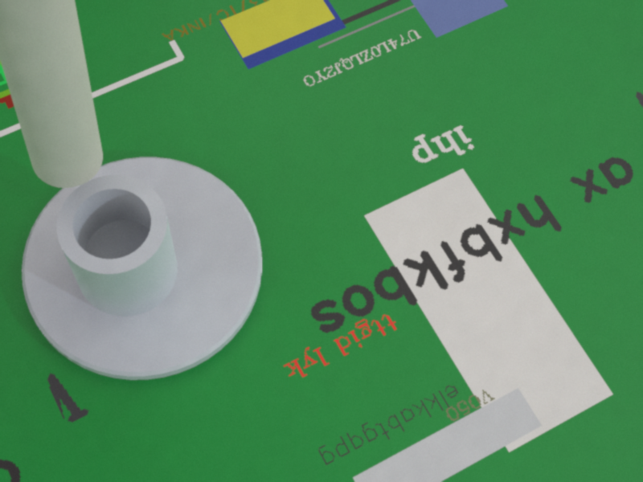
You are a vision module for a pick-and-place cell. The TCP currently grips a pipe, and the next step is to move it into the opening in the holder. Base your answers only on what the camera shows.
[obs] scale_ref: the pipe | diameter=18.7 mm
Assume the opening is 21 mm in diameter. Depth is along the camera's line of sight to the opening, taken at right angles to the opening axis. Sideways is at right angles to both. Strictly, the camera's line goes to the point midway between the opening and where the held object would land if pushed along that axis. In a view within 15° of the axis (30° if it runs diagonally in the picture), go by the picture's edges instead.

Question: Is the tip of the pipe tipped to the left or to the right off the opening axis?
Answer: Left

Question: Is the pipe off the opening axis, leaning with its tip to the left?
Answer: Yes

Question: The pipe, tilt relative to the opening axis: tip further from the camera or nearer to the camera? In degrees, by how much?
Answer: Nearer, 2°

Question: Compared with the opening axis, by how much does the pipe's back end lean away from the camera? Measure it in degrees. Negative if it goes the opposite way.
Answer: 2

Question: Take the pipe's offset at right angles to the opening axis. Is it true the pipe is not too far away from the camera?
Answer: No

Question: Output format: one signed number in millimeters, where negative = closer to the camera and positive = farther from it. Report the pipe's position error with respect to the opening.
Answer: 18.2
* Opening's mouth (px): [112, 223]
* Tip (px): [67, 157]
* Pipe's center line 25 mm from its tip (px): [54, 104]
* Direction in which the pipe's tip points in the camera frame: [-0.09, 0.45, 0.89]
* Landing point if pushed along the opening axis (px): [73, 174]
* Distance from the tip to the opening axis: 18.9 mm
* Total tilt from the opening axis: 4°
